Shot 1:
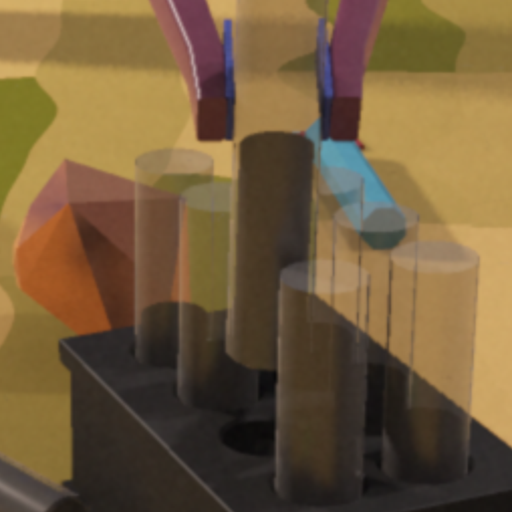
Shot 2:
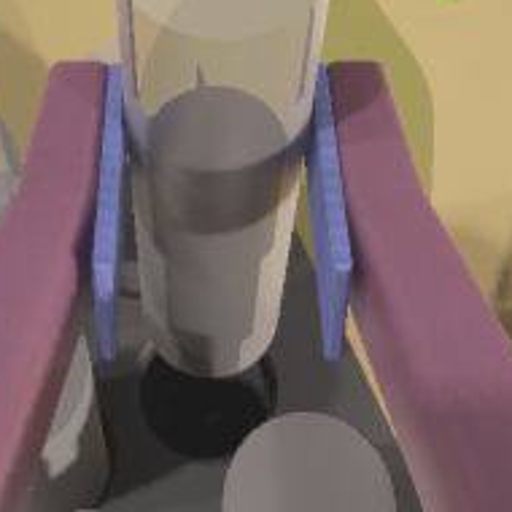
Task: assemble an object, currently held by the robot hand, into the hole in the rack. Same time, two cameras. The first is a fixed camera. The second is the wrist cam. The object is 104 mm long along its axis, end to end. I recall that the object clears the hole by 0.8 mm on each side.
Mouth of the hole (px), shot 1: (266, 435)
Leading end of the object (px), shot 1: (268, 353)
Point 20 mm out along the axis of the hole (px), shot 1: (267, 367)
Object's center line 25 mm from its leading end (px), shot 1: (272, 265)
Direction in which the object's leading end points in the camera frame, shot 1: [0.03, 0.88, 0.47]
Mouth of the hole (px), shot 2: (205, 386)
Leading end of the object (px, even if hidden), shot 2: (210, 309)
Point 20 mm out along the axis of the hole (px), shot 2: (208, 355)
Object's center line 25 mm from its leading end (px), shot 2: (212, 251)
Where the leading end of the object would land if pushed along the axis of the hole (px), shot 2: (206, 354)
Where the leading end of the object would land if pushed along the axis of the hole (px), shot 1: (266, 444)

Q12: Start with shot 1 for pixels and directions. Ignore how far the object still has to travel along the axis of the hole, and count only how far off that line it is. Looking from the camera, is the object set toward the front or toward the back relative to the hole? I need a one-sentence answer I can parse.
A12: It is set toward the front.

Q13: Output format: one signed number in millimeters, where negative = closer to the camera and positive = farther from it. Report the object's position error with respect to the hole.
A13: -5

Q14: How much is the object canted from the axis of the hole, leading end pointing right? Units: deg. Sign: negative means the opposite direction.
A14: -1

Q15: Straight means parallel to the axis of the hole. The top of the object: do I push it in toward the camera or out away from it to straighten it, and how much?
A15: Out away from the camera, 2 degrees

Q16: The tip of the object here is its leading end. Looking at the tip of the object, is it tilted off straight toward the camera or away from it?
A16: Away
